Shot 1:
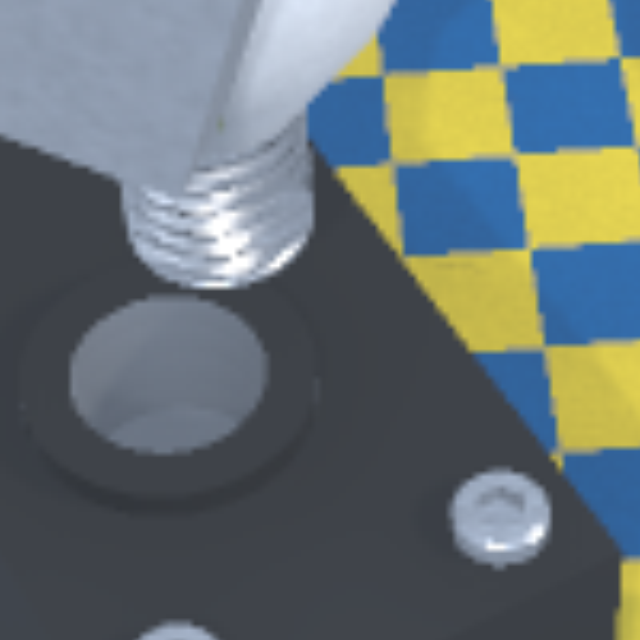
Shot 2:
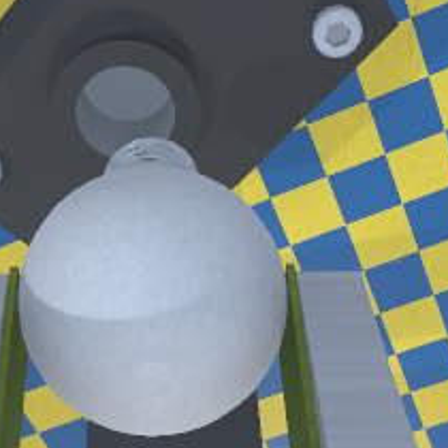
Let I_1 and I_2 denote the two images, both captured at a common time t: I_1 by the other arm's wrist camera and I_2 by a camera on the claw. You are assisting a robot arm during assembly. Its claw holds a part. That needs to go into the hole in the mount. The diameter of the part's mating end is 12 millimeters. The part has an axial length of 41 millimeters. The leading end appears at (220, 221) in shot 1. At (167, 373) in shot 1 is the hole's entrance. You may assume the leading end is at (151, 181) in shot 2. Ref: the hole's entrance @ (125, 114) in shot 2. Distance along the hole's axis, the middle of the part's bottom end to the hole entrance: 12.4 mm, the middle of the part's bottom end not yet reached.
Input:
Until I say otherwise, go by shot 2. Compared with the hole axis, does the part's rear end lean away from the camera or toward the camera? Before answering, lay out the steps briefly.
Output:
If it were straight, the part would be seen about 27° from end-on
It's seen about 26° from end-on
Its rear end leans 27 - 26 = 1° toward the camera, so its leading end points away from the camera
So: Toward

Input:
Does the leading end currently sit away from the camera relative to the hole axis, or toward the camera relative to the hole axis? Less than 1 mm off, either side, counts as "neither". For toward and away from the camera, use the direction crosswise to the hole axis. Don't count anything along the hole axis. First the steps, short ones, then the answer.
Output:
Shot 2: leading end at (151, 181), hole at (125, 114)
Shot 1: leading end at (220, 221), hole at (167, 373)
Let g be the gap along the axis, d the offset away from shot 2's camera, and s the offset to the right in shot 2
s ≈ 3.5 mm
In shot 2 it looks 7.6 mm out along the axis: 0.41 g + 0.91 d - 0.03 s = 7.6
In shot 1 it looks 8.9 mm out along the axis: 0.62 g - 0.39 d + 0.68 s = 8.9
Solving: g = 12.3 mm, d = 2.9 mm
So: Away

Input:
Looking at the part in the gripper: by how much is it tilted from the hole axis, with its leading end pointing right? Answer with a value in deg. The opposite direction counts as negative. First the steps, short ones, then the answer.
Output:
Leading end at (151, 181)
30 mm back along its center line: (153, 314)
If it were straight, that would be at (149, 322)
The difference has a component of 3.6 px right
At about 10.06 px/mm, that's 3.6 / 10.06 = 0.4 mm
Its rear end leans asin(0.4 / 30) = 1° that way, so its leading end points left
So: -1

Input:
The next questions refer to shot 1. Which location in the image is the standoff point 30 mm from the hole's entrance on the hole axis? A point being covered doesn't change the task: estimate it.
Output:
(132, 50)

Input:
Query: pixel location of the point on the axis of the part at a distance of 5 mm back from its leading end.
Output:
(214, 166)

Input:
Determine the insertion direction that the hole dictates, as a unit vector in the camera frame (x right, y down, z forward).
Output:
[0.05, 0.69, 0.72]

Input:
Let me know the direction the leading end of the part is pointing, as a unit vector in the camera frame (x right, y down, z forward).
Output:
[0.07, 0.71, 0.70]

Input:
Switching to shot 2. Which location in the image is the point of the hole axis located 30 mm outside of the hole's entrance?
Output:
(118, 232)

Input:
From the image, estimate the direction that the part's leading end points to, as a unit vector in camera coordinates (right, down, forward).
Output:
[-0.02, -0.59, 0.80]

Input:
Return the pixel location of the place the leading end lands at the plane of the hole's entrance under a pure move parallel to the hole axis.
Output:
(152, 136)

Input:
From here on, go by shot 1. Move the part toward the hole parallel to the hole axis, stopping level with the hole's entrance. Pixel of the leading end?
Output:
(231, 345)
